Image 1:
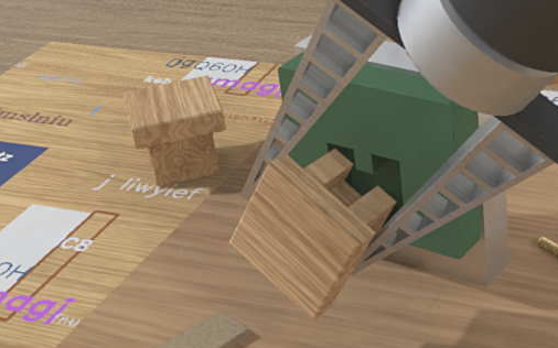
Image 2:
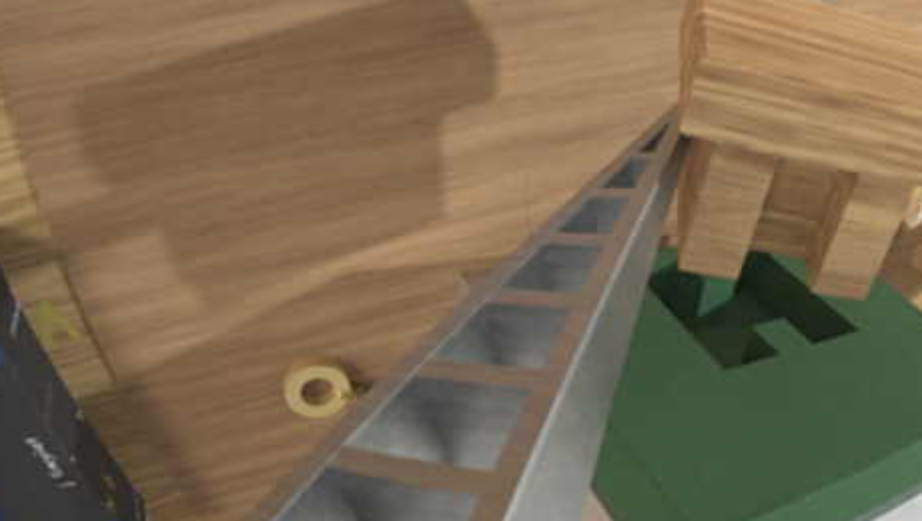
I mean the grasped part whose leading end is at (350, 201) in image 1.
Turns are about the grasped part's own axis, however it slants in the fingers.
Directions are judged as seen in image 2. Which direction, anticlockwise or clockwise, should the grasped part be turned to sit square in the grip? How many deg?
clockwise, 10°
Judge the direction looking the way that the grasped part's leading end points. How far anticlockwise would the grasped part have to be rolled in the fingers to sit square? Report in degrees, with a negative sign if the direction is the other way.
-10
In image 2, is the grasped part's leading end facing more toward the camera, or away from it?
away
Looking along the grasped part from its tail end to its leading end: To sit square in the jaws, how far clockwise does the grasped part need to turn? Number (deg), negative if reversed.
10
